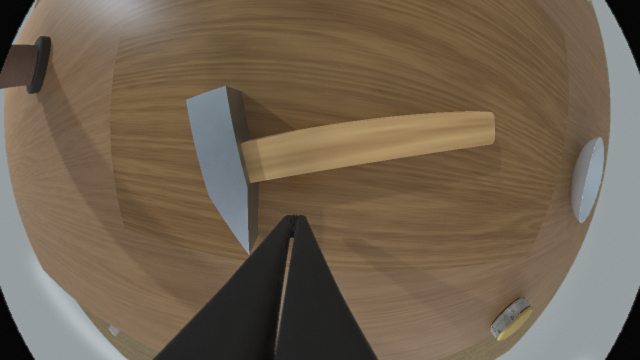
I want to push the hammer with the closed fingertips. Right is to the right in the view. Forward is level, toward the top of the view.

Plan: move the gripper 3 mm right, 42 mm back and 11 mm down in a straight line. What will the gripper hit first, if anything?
Nothing
